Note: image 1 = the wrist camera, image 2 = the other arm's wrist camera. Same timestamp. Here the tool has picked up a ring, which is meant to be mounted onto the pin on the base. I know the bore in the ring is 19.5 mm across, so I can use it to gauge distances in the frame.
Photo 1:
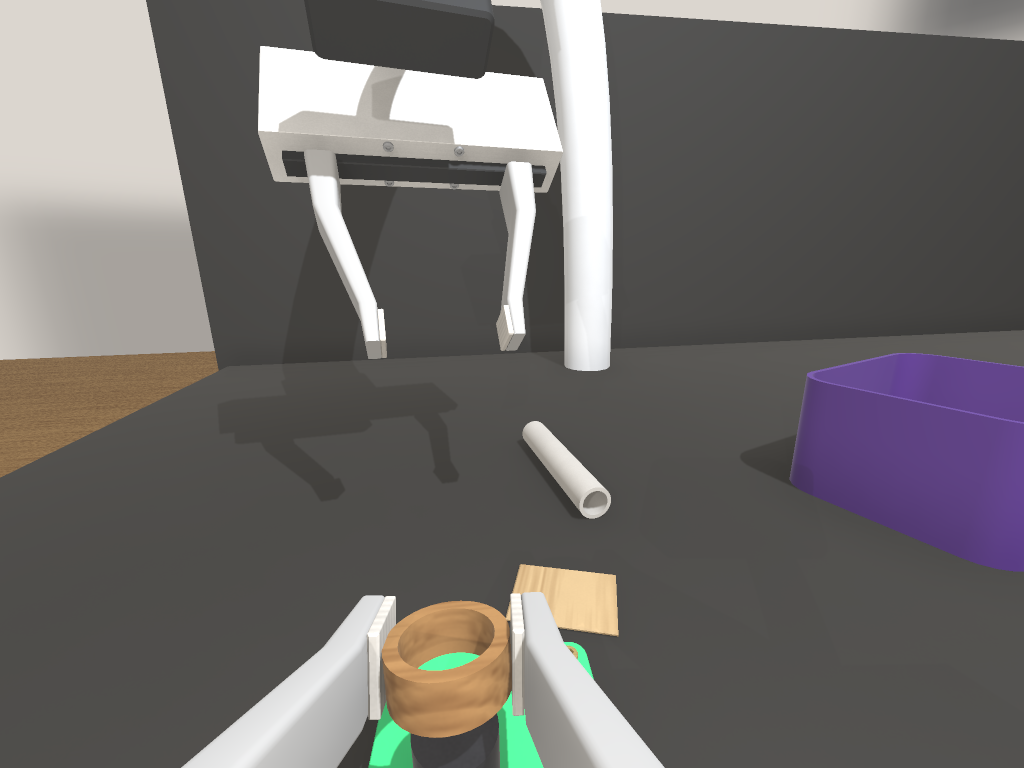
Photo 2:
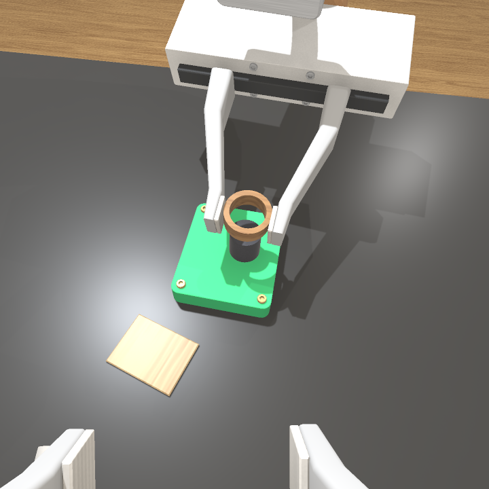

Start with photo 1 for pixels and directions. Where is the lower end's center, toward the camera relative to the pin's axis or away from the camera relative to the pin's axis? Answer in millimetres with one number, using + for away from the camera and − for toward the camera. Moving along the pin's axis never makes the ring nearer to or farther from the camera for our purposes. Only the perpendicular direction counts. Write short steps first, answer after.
Photo 1: lower end at (451, 684), pin at (455, 727)
Photo 2: lower end at (246, 220), pin at (245, 232)
Let g be the gap along the axis, d the offset away from photo 1's camera, and s the offset to the right in photo 1
s ≈ -0.3 mm
In photo 1 it looks 7.0 mm out along the axis: 0.61 g + 0.79 d = 7.0
In photo 2 it looks 6.6 mm out along the axis: 0.59 g - 0.81 d + 0.01 s = 6.6
Solving: g = 11.3 mm, d = 0.1 mm
=> 0.1
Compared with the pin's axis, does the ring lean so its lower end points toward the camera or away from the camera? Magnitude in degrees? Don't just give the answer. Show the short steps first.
Lower end at (451, 684)
10 mm back along its center line: (447, 638)
If it were straight, that would be at (448, 645)
The difference has a component of 8.2 px away from the camera
At about 4.04 px/mm, that's 8.2 / 4.04 = 2.0 mm
Its rear end leans asin(2.0 / 10) = 12° that way, so its lower end points toward the camera
=> 12° toward
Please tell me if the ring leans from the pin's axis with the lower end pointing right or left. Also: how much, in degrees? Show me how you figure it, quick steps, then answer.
Lower end at (451, 684)
10 mm back along its center line: (447, 638)
If it were straight, that would be at (448, 645)
The difference has a component of 1.0 px left
At about 5.09 px/mm, that's 1.0 / 5.09 = 0.2 mm
Its rear end leans asin(0.2 / 10) = 1° that way, so its lower end points right
=> 1° right
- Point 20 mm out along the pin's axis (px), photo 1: (450, 651)
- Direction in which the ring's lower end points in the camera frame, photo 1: [0.07, 0.99, 0.07]
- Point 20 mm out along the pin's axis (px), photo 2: (247, 209)
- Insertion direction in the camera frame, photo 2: [-0.04, 0.56, 0.83]
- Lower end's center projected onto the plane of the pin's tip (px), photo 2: (246, 232)
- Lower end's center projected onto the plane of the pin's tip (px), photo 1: (453, 726)
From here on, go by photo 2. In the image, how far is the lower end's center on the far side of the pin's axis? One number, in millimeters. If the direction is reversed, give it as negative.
-0.2
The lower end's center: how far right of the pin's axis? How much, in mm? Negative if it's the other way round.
0.3
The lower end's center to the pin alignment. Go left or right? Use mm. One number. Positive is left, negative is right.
0.3
